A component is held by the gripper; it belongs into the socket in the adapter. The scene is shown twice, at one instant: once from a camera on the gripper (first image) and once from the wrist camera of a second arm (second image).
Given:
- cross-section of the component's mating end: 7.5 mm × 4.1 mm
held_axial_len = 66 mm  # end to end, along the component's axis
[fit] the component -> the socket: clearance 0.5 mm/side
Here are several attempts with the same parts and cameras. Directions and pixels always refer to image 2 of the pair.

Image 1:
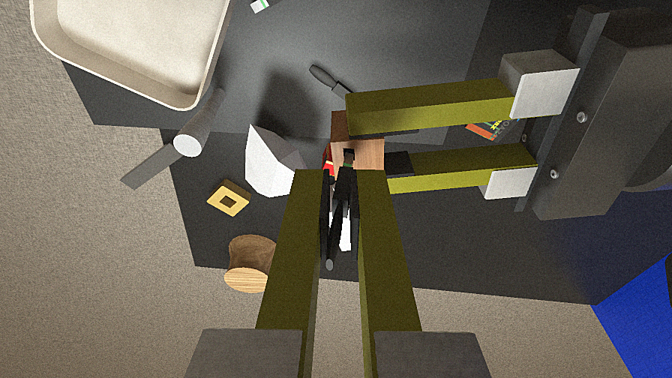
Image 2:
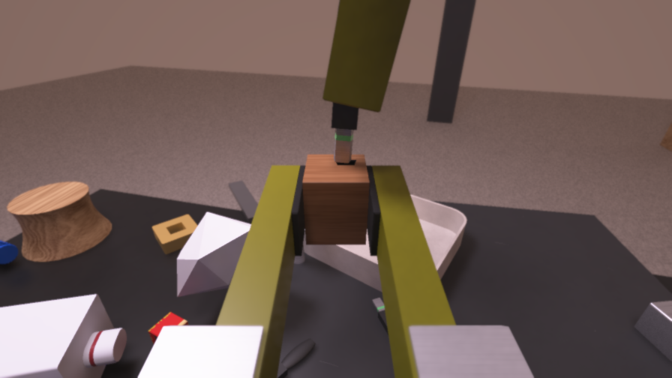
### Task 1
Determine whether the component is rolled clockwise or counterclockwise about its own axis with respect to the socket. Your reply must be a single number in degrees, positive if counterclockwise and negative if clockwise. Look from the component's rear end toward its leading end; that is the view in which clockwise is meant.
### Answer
-5
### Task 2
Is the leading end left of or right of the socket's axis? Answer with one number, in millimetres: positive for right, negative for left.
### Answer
-2
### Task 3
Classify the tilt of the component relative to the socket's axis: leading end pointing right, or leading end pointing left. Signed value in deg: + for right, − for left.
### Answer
-3
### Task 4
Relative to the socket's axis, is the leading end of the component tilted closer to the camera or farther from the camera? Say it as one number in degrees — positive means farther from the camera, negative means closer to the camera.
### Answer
-7
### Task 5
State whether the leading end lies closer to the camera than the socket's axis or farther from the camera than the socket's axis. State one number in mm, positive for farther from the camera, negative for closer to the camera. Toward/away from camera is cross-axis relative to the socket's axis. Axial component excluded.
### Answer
0

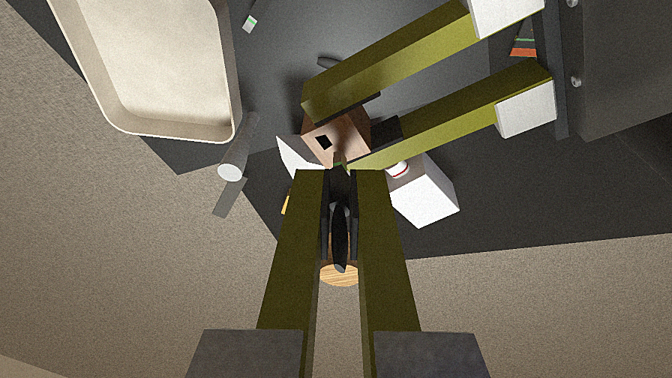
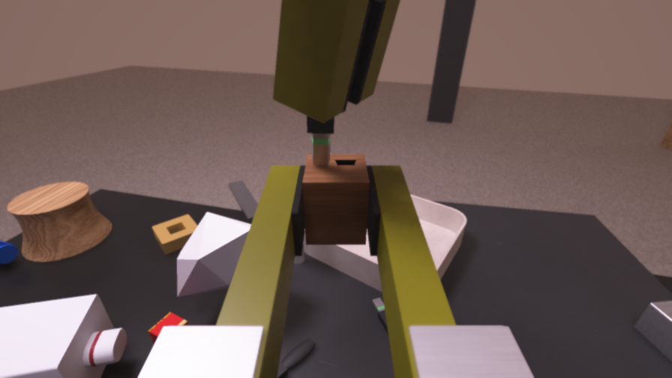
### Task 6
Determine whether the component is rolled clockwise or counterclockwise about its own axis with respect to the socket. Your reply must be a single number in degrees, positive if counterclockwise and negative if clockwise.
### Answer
-1
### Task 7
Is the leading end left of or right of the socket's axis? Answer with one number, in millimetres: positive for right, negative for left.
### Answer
-10
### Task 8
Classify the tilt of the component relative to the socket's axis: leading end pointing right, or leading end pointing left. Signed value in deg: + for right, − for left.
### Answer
-2
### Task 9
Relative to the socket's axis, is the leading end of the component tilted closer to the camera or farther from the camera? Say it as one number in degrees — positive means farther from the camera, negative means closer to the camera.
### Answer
3
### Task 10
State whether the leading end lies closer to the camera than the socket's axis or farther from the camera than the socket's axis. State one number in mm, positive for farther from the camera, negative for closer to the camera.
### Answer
-3

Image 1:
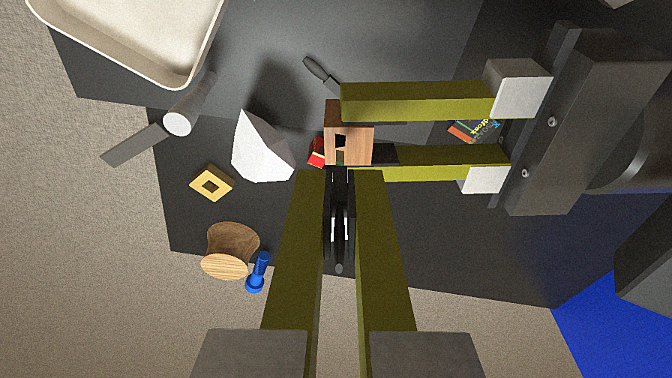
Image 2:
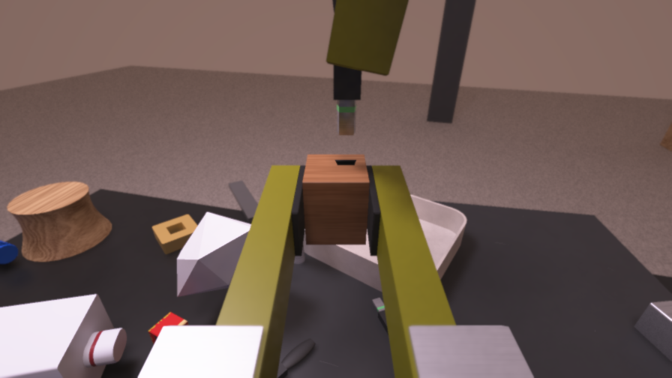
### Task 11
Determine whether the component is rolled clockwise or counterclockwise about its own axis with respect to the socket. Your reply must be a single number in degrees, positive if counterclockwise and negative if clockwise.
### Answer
0
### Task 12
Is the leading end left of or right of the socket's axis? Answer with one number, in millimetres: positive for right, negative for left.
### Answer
0
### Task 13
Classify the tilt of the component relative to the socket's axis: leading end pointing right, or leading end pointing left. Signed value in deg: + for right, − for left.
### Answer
0
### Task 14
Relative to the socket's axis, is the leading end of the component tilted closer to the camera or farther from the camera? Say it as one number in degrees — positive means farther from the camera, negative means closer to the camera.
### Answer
0
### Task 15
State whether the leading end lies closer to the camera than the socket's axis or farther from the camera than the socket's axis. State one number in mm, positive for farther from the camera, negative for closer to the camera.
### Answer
0

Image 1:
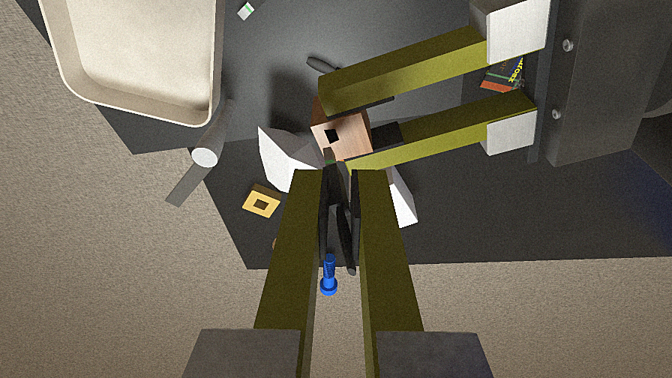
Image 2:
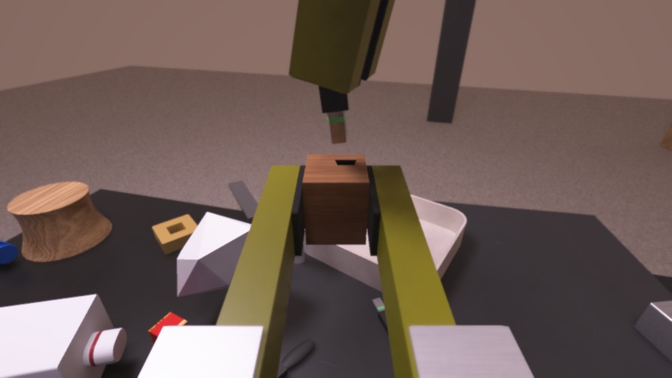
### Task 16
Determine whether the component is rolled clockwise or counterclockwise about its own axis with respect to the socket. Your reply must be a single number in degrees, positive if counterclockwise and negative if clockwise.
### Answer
2
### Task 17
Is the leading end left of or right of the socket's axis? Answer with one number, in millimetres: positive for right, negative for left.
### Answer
-3
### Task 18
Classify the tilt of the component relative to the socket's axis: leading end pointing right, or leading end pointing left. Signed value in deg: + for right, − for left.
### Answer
6
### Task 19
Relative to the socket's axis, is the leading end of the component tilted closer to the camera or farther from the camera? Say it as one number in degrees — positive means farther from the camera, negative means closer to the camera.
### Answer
7
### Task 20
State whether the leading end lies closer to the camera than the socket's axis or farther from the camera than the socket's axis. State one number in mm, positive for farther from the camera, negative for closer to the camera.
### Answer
2

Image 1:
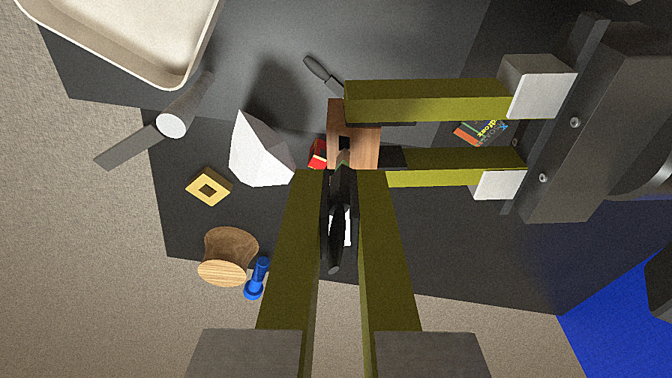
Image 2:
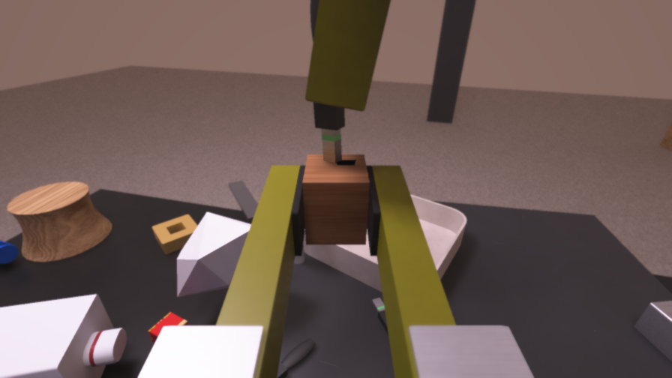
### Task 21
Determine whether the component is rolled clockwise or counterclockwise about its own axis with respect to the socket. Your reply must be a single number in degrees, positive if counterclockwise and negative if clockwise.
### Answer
-30
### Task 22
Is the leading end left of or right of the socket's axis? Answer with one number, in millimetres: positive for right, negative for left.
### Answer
-6
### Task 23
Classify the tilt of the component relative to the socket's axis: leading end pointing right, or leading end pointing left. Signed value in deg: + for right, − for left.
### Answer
3
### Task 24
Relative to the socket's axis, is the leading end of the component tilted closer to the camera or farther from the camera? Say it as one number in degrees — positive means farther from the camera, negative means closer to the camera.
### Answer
-3
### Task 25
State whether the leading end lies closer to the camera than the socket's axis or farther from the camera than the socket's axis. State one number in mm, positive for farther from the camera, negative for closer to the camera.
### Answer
0

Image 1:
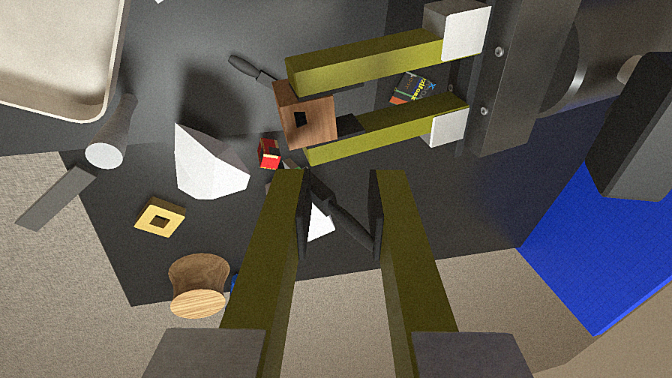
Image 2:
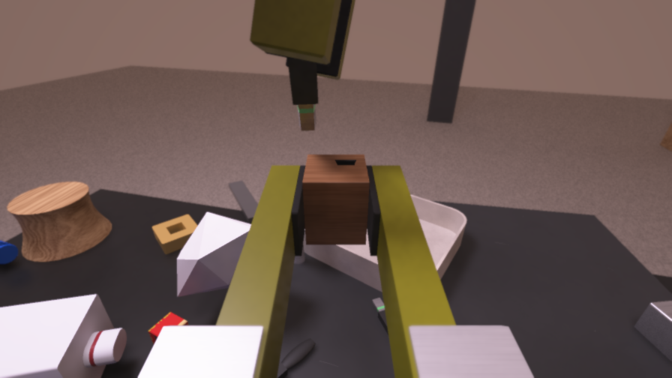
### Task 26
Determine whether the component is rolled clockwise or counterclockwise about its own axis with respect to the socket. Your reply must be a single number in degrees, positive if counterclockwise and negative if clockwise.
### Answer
4
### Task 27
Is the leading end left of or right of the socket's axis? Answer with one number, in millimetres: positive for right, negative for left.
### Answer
-16
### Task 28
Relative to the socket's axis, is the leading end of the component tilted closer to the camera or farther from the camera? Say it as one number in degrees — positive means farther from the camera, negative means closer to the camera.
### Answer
20
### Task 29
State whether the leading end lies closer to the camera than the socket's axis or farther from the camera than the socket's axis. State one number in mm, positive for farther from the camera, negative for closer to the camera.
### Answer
12
